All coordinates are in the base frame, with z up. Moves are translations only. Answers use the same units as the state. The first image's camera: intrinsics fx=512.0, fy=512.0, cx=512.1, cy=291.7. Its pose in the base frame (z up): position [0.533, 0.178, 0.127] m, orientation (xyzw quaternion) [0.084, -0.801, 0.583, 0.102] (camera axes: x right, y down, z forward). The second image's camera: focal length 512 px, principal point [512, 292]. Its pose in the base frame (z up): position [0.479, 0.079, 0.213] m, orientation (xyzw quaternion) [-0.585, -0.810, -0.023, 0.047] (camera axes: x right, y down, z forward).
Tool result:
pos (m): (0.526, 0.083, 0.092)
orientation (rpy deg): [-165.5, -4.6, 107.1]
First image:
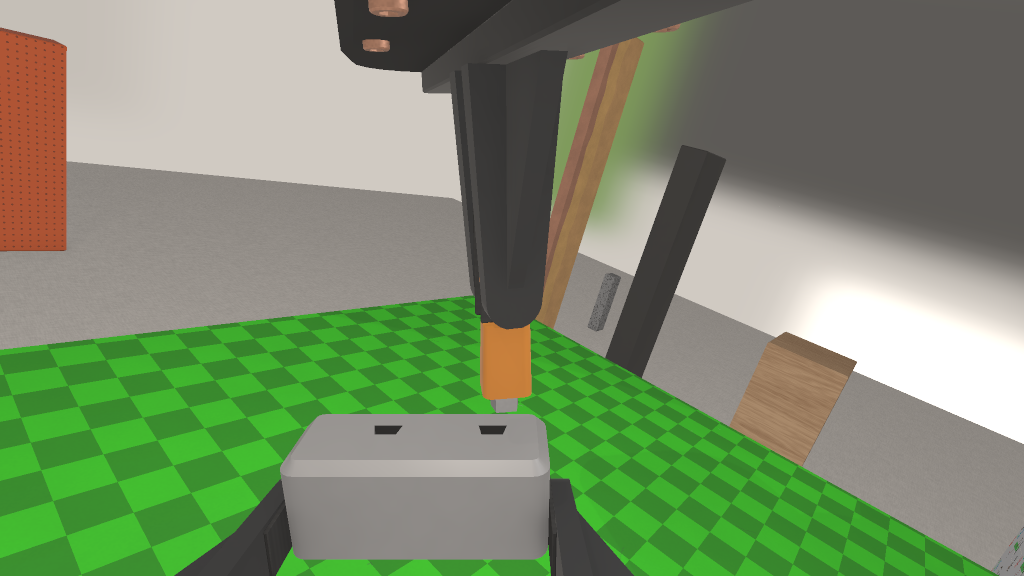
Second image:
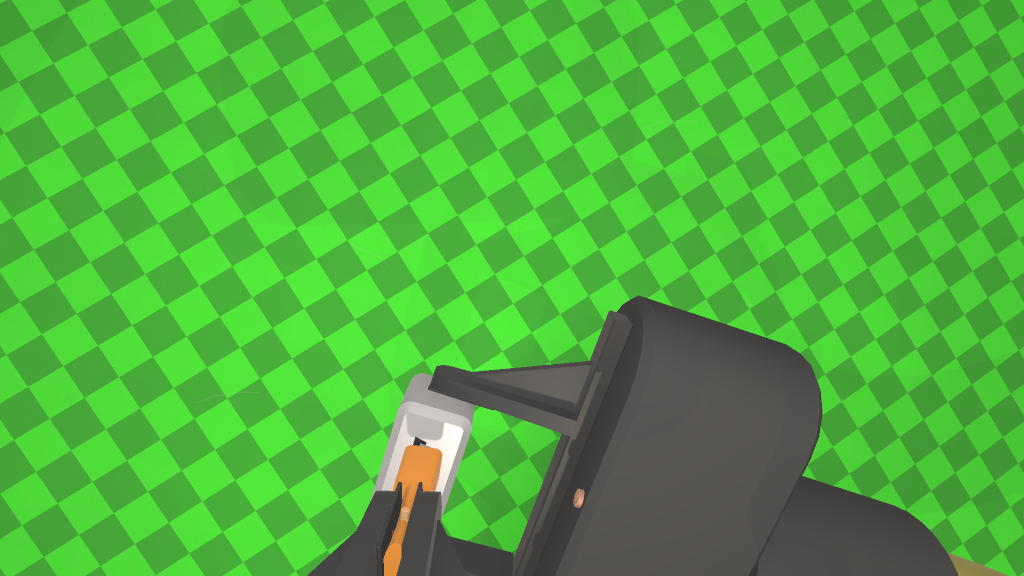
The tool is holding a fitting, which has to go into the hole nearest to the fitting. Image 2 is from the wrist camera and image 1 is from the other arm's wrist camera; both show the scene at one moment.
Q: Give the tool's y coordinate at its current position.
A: 0.083

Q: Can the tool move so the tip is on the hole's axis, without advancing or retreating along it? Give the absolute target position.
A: (0.529, 0.081, 0.091)

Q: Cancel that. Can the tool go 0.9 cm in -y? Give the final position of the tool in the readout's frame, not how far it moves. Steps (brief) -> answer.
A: Now at (0.526, 0.083, 0.092)
Move by (0.000, -0.009, 0.000)
x: 0.526 + 0.000 = 0.526
y: 0.083 - 0.009 = 0.074
z: 0.092 + 0.000 = 0.092
Answer: (0.526, 0.074, 0.092)
